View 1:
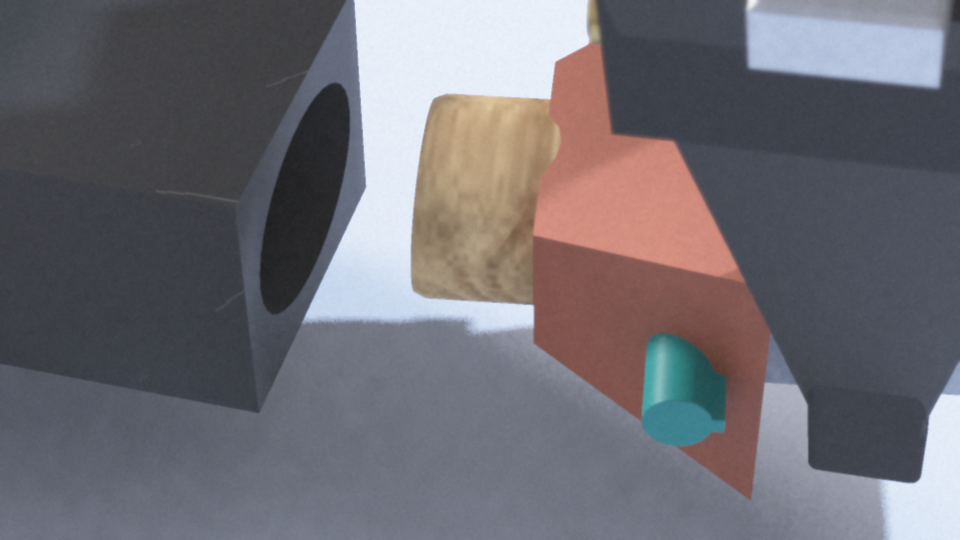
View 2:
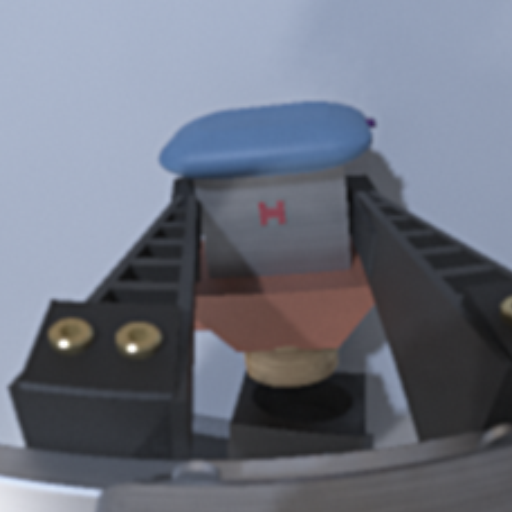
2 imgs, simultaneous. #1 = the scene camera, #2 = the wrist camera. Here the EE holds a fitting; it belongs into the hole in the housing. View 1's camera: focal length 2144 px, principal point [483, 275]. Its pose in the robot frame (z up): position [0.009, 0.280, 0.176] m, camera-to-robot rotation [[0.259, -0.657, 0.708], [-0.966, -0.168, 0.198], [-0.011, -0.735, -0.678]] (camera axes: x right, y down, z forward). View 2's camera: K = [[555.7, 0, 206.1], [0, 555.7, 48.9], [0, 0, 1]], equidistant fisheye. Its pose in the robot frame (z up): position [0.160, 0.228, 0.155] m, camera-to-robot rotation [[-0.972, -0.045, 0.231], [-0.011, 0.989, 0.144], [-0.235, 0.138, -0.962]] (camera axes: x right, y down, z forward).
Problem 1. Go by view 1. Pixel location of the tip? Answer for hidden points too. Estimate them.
[425, 193]

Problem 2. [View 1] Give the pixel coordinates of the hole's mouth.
[307, 196]

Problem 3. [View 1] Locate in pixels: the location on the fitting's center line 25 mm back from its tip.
[676, 208]

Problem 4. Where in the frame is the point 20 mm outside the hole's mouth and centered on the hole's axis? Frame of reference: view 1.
[501, 229]

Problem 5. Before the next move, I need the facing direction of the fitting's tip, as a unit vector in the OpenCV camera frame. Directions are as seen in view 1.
[-0.99, -0.06, 0.09]

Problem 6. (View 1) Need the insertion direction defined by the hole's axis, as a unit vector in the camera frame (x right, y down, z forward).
[-0.97, -0.17, 0.20]

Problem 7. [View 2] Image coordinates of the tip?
[292, 367]

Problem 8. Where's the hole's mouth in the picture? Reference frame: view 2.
[302, 398]

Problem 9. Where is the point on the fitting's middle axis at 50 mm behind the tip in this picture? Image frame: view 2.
[274, 200]

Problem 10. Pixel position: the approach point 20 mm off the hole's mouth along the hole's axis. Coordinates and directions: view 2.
[309, 344]

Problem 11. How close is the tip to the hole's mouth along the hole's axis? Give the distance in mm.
11.1 mm

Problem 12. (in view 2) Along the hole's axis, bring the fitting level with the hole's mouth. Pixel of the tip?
[288, 396]

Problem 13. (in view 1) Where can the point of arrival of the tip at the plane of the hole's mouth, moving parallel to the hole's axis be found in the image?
[319, 175]

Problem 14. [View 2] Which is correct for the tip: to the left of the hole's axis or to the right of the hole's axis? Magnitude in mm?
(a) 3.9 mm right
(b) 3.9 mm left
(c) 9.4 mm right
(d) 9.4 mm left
b

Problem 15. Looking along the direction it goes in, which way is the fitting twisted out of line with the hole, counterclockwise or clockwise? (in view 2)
It's twisted 3° counterclockwise out of line.

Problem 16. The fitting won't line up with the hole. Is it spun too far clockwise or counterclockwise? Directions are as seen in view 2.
It's spun 3° too far counterclockwise.

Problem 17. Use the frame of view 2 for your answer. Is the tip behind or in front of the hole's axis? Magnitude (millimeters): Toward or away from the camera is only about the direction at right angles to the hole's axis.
Behind, 0.5 mm

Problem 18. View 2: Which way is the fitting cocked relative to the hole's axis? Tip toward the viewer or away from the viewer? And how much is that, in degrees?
0°

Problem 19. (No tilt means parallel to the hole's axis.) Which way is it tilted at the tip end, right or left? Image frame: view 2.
right

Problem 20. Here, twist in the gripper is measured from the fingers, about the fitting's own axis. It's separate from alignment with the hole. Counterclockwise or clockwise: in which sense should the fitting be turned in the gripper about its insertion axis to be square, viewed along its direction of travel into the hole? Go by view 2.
Counterclockwise

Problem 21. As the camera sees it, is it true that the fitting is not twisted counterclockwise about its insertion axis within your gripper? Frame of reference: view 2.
Yes

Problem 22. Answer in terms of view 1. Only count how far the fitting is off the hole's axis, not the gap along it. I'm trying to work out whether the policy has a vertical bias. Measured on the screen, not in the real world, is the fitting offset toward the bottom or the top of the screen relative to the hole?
Top
